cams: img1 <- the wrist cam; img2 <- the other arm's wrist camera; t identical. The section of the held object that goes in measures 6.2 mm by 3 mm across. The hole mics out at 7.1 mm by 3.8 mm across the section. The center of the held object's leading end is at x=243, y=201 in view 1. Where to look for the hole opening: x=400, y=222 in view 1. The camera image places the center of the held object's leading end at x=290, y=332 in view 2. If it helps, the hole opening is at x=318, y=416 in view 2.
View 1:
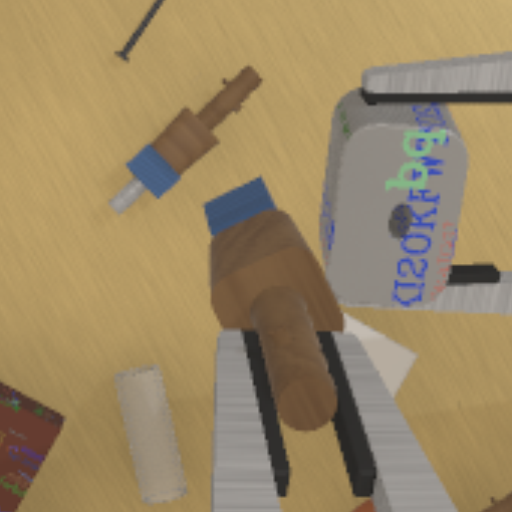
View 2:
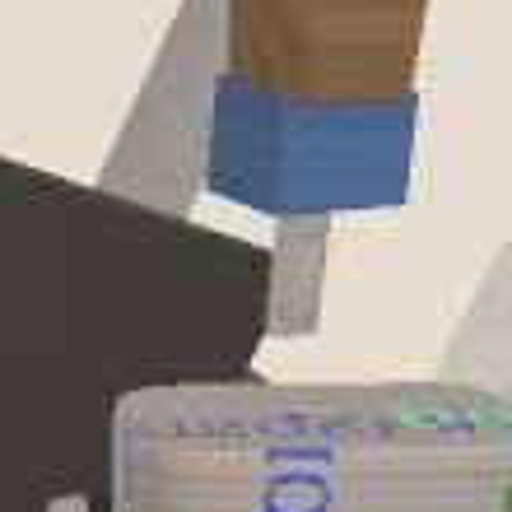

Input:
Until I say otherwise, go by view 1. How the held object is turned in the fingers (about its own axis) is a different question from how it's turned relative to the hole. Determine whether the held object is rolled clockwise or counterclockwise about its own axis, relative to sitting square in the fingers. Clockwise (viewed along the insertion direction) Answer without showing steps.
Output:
Counterclockwise
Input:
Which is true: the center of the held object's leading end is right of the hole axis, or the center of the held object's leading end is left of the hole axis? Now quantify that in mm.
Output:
26 mm left
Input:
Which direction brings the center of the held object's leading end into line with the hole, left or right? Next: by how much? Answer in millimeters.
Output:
26 mm right
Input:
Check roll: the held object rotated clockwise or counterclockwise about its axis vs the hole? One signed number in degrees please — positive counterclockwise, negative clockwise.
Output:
+30
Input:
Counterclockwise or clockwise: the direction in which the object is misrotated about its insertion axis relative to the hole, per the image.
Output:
counterclockwise
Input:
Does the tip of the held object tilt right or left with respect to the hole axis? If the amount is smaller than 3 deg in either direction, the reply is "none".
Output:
Left
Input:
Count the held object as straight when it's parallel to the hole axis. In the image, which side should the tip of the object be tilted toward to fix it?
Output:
Right
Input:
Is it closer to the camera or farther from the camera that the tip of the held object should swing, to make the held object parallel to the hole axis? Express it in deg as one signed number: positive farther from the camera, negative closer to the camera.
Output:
-2
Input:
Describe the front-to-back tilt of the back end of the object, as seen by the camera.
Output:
Leaning toward the camera
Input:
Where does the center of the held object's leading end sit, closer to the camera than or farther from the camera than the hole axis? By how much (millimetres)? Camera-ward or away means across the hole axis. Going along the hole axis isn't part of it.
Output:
10 mm closer
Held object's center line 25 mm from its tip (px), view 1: x=262, y=262
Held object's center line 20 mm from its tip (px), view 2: x=314, y=127
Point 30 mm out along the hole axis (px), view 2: x=329, y=54
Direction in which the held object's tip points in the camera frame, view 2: [-0.07, 0.97, 0.23]
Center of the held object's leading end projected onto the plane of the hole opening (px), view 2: x=290, y=343
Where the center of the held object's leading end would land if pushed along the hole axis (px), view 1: x=243, y=199
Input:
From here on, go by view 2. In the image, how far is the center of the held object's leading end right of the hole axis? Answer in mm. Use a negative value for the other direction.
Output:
-3
